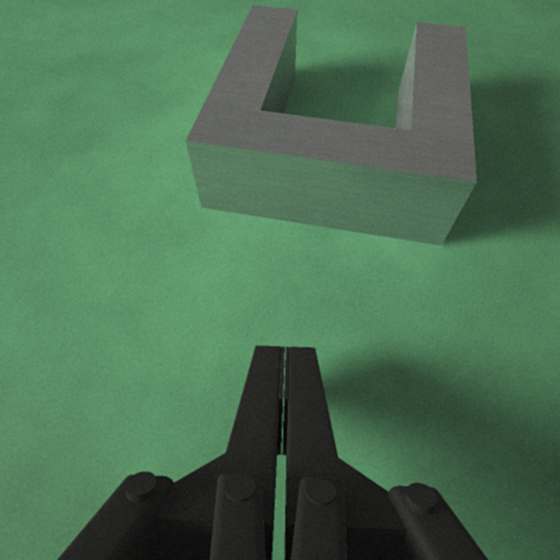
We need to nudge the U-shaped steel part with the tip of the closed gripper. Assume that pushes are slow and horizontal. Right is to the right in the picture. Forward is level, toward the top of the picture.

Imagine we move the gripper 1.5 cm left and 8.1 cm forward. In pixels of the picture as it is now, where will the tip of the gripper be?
(242, 166)

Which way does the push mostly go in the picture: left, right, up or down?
up

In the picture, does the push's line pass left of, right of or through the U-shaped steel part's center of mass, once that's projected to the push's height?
Left of it

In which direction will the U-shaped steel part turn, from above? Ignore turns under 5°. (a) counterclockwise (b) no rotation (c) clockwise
c
